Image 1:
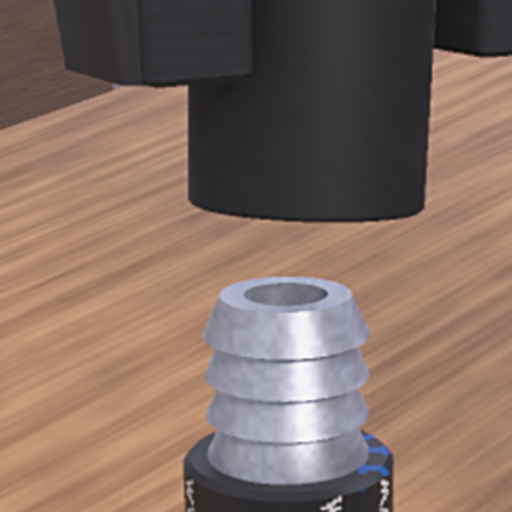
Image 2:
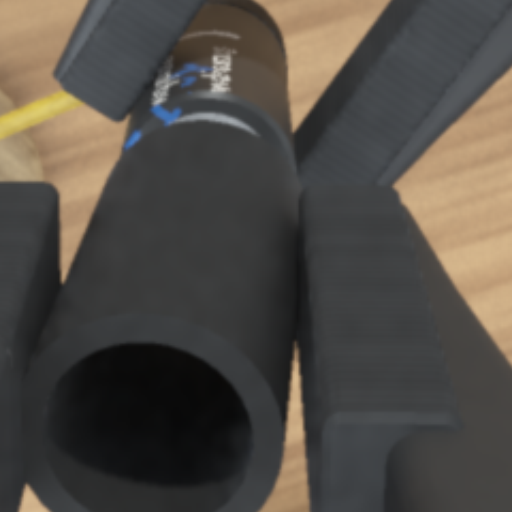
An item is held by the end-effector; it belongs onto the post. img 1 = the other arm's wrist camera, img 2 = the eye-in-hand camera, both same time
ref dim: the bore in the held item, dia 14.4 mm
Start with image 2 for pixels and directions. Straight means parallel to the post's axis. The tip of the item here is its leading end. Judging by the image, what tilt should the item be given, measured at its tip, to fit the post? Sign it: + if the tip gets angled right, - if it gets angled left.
-4°
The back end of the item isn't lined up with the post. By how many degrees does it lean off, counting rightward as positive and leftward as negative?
-4°
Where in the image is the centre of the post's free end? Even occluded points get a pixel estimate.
(204, 225)
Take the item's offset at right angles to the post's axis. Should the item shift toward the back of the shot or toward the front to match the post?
Toward the back
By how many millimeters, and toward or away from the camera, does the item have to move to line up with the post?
3.7 mm away from the camera.
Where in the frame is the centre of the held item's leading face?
(204, 217)
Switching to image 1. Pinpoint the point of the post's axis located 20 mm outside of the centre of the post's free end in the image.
(281, 39)
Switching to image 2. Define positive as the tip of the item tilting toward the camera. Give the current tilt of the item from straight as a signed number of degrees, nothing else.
3
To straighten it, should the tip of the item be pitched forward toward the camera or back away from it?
The tip should be pitched back away from the camera.
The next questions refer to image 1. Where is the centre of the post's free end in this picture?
(285, 294)
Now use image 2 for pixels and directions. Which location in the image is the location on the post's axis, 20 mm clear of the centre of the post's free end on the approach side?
(199, 307)
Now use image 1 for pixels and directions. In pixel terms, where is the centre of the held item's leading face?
(306, 205)
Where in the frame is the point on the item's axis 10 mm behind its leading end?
(310, 72)
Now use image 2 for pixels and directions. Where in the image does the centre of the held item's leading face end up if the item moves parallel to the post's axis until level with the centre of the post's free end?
(205, 188)
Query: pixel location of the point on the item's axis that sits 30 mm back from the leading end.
(163, 375)
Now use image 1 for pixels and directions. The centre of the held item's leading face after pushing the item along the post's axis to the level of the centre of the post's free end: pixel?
(307, 304)
